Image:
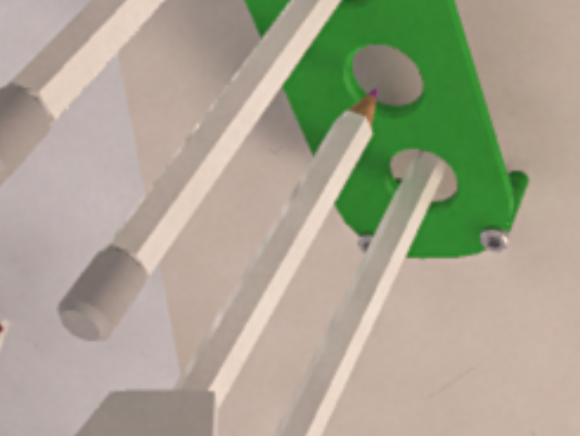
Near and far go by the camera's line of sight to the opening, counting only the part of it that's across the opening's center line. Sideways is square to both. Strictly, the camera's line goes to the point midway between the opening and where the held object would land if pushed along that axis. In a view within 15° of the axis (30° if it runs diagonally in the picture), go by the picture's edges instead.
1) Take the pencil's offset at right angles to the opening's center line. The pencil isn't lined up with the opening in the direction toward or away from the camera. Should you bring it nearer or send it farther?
Nearer
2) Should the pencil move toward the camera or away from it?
toward
